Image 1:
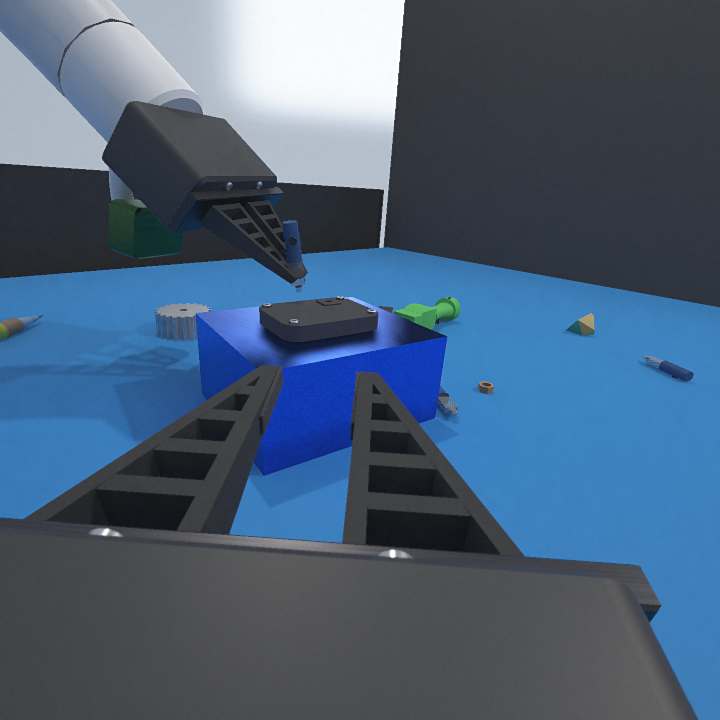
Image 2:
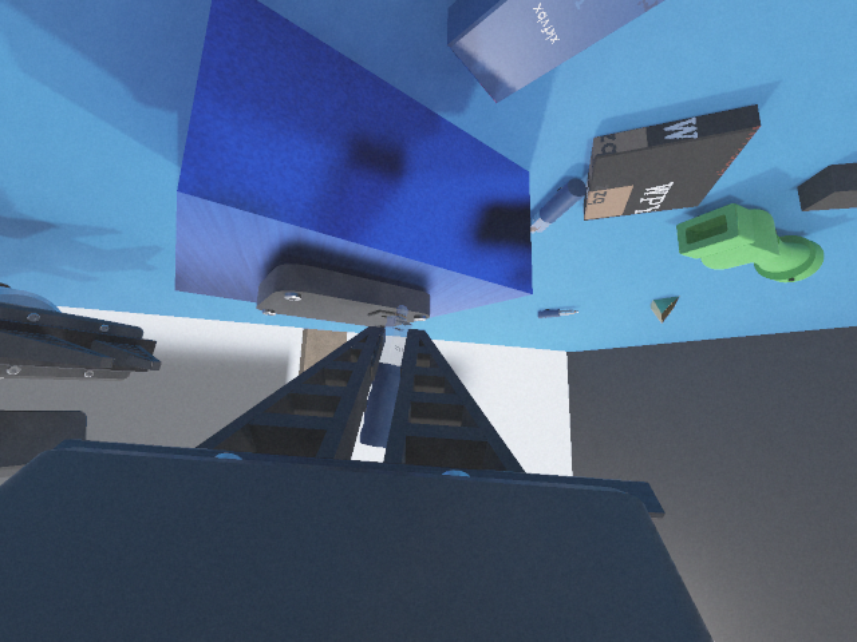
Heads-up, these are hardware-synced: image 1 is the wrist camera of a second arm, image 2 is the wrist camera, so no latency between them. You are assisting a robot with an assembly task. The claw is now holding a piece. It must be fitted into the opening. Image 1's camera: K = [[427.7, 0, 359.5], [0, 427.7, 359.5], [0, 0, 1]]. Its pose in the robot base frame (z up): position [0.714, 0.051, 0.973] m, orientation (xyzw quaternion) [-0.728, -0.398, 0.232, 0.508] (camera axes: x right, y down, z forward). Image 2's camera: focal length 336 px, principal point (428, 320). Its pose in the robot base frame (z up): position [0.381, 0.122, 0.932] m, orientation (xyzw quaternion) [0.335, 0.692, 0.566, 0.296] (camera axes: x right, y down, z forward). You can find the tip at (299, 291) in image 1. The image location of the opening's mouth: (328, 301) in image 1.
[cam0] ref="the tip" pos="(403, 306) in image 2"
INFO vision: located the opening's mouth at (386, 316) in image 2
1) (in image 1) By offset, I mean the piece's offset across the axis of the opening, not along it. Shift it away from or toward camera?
Toward

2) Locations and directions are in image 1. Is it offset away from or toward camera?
Away

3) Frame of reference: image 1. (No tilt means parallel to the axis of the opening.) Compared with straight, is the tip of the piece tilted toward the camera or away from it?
The tip is tilted 6.0° away from the camera.

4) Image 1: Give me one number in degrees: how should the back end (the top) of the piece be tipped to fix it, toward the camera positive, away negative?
-6.0°

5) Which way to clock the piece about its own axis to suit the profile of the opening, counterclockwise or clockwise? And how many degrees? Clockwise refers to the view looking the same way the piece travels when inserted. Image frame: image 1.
Unclear from this view: probably between 14.0 degrees counterclockwise and 48.0 degrees counterclockwise. A closer look or another angle would help.

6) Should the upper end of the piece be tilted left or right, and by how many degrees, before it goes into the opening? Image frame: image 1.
Right, 8.0 degrees

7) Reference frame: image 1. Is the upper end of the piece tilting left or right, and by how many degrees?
Left, 8.0 degrees

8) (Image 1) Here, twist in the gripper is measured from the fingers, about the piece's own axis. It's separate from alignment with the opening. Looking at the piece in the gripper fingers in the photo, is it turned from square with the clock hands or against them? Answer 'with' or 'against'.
against

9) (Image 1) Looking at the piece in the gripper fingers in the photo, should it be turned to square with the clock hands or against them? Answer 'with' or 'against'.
with
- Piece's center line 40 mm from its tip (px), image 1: (290, 228)
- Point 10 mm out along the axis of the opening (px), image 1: (329, 285)
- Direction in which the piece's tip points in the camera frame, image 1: [0.06, 0.87, 0.48]
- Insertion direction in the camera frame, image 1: [-0.07, 0.92, 0.38]
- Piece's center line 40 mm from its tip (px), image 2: (376, 431)
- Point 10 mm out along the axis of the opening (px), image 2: (385, 341)
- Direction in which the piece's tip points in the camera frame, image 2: [0.18, -0.95, 0.26]
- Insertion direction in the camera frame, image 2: [0.03, -0.98, 0.18]
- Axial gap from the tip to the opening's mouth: 1.0 mm
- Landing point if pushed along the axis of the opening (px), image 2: (403, 303)
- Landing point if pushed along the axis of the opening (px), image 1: (299, 293)

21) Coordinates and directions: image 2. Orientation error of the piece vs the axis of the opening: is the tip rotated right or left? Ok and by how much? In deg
Right, 9.1 degrees
